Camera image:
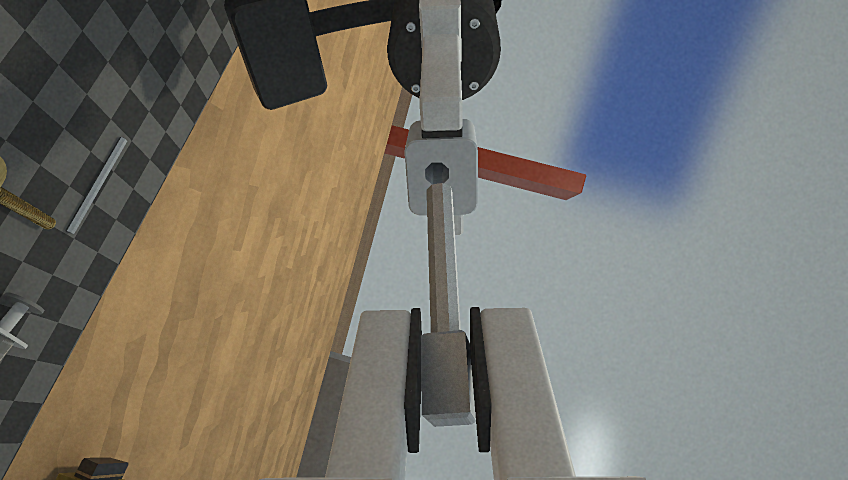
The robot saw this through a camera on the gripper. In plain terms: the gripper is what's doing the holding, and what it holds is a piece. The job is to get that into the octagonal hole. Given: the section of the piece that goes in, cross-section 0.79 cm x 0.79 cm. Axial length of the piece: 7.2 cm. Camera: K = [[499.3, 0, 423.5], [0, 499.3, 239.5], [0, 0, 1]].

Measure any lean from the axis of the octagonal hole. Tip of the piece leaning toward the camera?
Yes
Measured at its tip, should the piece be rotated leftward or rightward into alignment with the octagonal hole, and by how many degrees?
Rightward, 4.3°
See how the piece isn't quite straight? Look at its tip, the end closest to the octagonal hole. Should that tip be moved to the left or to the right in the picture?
Right
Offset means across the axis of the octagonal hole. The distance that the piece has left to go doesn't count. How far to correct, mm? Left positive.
1.1 mm
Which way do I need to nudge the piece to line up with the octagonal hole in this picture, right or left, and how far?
Left, 1.1 mm
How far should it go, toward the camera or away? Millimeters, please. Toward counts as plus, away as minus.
-5.3 mm
